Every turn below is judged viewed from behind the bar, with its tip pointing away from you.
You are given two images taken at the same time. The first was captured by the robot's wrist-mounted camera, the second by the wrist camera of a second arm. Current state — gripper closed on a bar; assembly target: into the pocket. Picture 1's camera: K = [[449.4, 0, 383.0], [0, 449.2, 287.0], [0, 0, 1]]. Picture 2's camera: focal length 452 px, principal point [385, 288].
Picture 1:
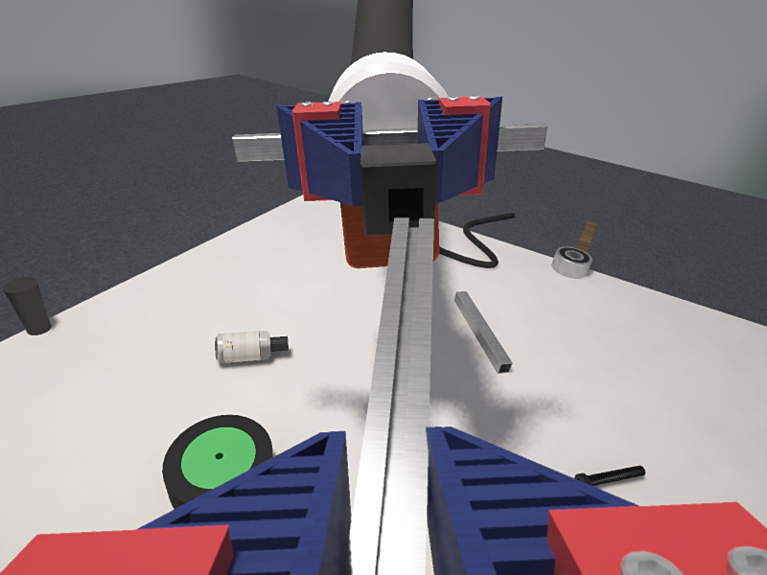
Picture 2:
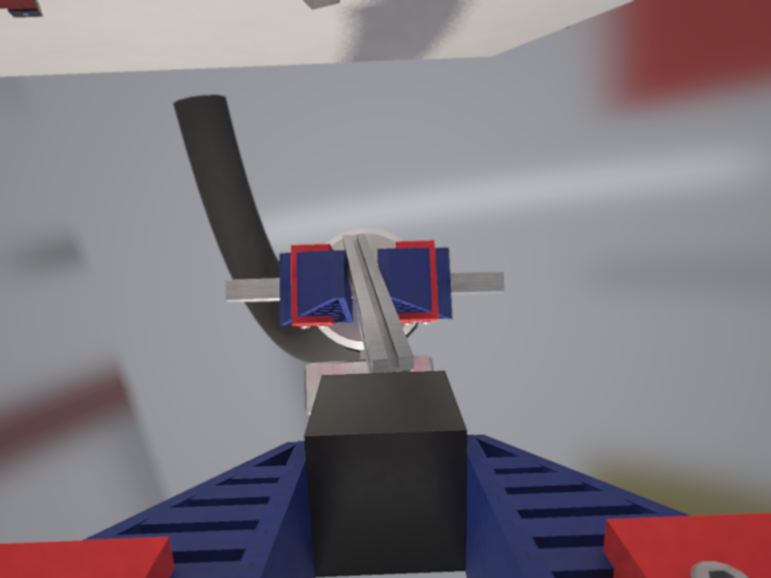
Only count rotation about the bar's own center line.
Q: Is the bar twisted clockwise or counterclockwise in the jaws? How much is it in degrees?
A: counterclockwise, 1 degree
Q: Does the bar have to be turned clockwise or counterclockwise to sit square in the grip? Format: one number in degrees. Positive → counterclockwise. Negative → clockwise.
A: -1
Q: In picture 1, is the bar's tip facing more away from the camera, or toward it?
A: away
